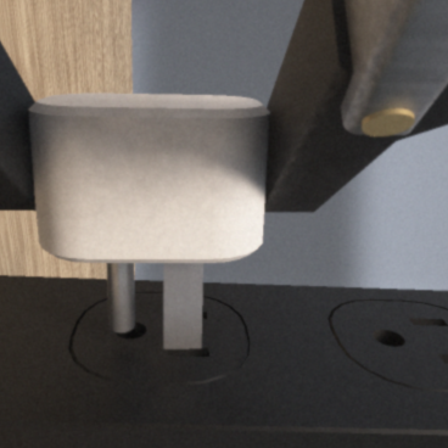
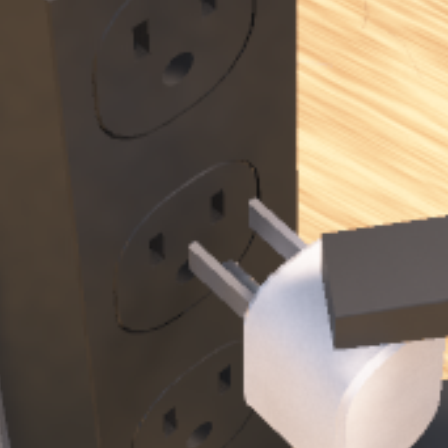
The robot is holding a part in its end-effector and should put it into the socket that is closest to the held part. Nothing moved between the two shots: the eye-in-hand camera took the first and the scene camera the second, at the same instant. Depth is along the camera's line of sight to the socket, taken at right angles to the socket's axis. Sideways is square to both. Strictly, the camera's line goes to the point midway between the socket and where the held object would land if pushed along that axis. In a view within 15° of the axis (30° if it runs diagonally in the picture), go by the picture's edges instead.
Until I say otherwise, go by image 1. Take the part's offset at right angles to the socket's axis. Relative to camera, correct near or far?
Far
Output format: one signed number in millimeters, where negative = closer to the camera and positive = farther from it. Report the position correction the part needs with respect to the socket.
4.1
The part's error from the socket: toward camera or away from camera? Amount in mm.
Toward camera, 4.1 mm.
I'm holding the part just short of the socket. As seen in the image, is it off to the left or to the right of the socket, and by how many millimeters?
To the left, 1.3 mm
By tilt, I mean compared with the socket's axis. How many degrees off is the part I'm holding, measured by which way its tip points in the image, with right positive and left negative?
2°
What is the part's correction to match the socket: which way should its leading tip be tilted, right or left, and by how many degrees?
Left, 2 degrees
